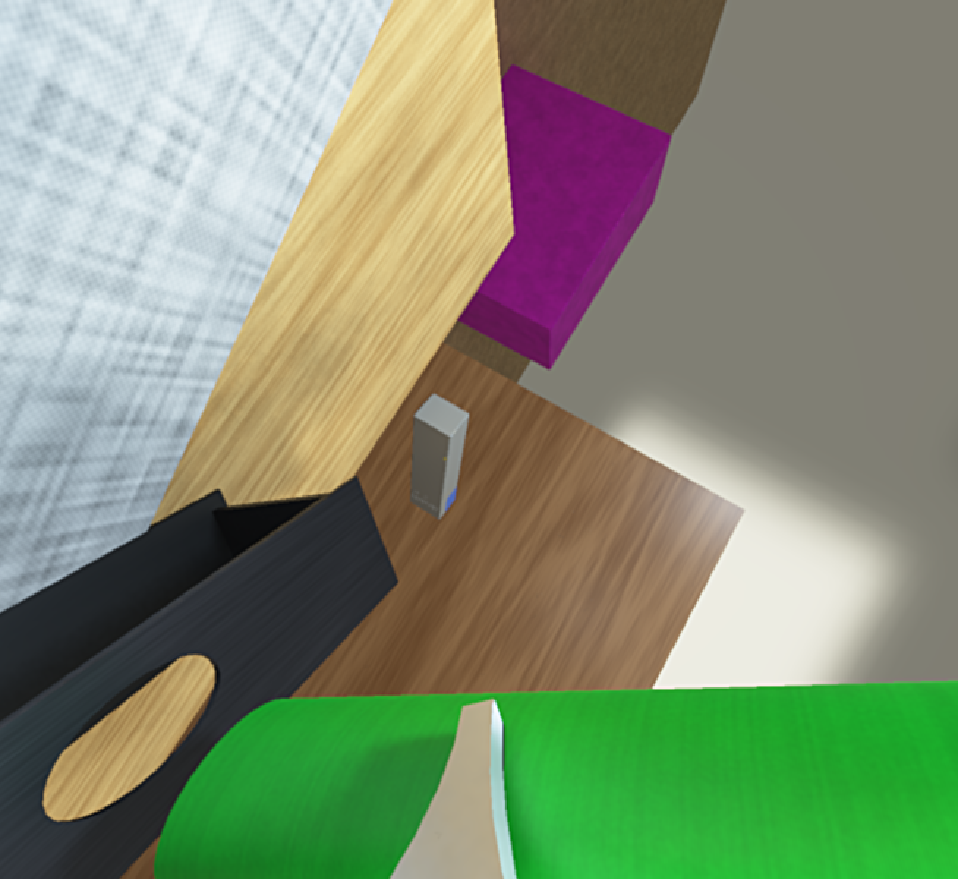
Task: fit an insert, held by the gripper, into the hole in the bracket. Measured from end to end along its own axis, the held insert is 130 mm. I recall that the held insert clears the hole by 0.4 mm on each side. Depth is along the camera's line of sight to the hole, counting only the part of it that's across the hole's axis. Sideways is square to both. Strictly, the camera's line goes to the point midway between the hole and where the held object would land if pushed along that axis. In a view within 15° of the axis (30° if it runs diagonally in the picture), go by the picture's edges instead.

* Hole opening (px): (143, 729)
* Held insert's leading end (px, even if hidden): (233, 782)
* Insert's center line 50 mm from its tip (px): (487, 793)
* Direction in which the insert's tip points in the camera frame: [-0.92, 0.18, 0.36]
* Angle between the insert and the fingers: 73 deg
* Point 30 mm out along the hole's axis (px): (249, 743)
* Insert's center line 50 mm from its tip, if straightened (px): (474, 825)
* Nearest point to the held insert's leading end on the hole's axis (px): (222, 739)
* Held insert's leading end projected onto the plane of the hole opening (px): (154, 769)
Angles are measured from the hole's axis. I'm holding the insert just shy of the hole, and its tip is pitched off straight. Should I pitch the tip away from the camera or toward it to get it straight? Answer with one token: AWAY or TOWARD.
AWAY
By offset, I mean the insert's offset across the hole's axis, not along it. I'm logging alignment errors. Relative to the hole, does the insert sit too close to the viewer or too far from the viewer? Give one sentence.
It sits too far from the viewer.
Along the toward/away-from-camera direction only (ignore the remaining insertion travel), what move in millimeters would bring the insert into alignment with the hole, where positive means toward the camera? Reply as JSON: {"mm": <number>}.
{"mm": 5.5}
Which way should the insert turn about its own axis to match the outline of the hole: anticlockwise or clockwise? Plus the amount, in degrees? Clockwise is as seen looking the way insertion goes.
0 deg
